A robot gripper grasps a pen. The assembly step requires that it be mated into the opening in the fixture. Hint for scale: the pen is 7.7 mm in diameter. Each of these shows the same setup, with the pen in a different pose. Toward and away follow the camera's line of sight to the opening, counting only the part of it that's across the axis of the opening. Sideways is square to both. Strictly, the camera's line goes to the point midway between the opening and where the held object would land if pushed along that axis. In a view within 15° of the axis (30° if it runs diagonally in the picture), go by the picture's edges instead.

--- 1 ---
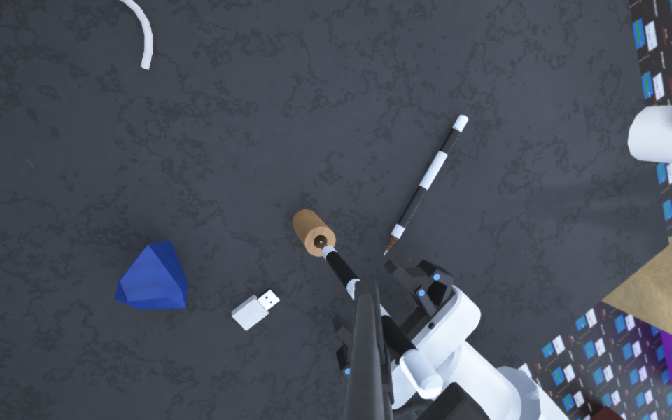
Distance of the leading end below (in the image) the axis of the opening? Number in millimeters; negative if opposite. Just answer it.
0.0

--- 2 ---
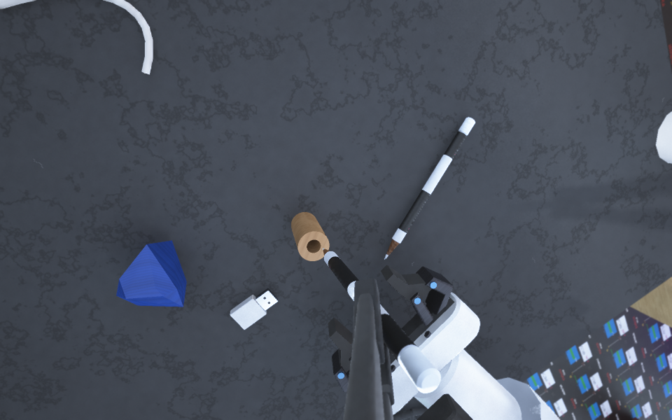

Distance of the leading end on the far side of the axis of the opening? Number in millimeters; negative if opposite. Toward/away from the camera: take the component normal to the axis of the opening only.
4.1

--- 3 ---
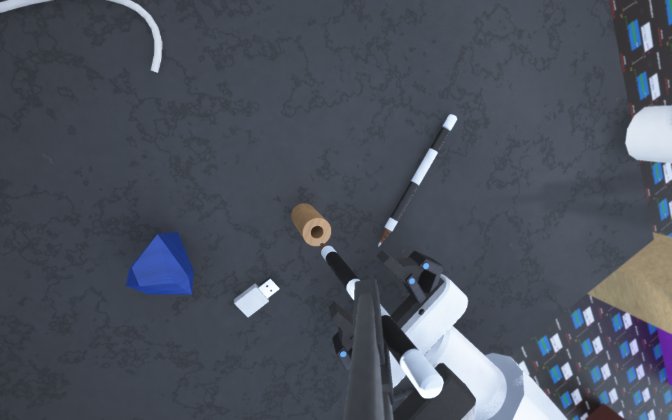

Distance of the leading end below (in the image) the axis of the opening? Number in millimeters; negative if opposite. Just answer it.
0.9

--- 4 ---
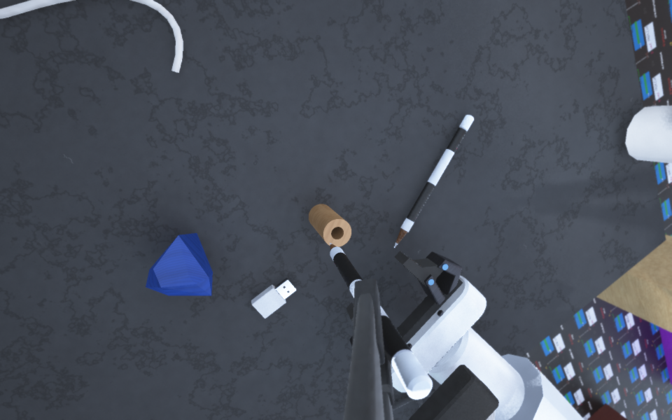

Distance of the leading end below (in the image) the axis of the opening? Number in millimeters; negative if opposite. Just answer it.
2.1

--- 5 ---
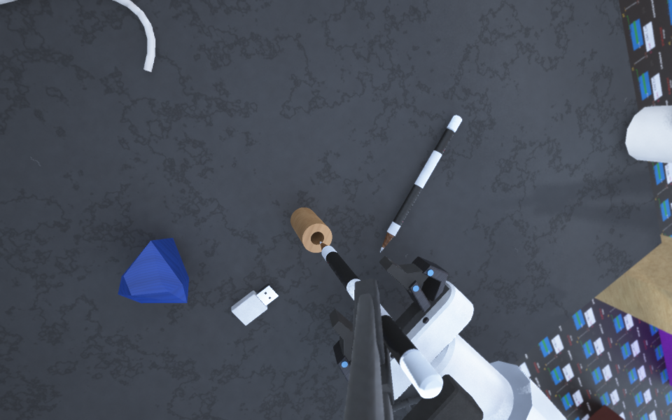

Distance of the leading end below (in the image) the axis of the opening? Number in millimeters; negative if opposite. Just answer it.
0.0

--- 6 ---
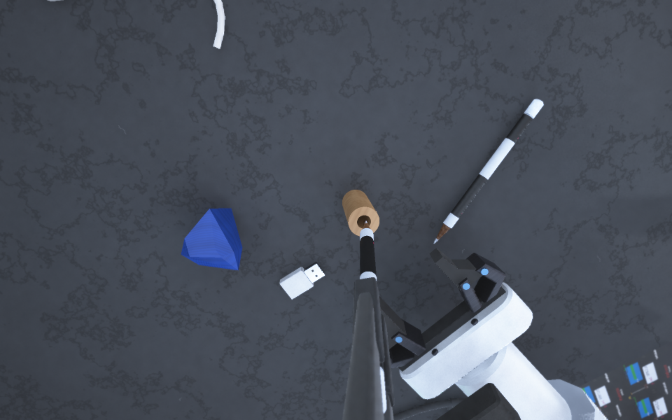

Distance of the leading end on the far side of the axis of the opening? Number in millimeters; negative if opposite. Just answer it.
-0.2

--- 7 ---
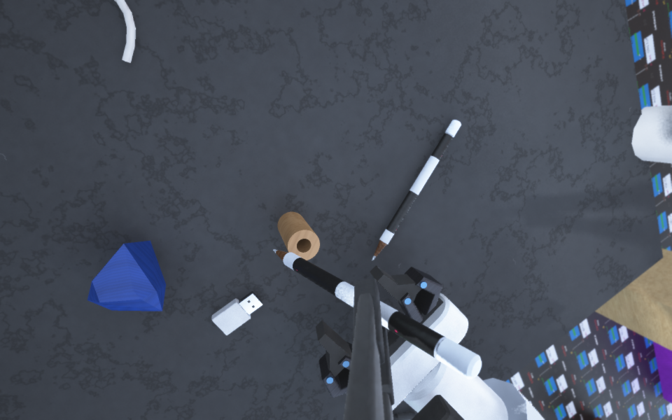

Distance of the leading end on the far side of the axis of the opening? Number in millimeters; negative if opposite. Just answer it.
-6.8

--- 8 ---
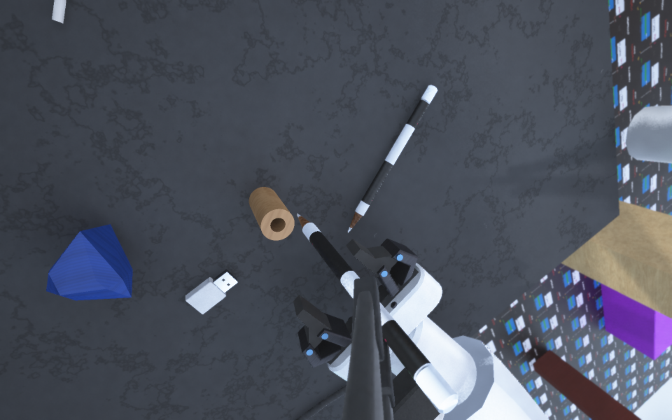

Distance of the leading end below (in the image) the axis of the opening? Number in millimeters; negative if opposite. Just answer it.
-5.2
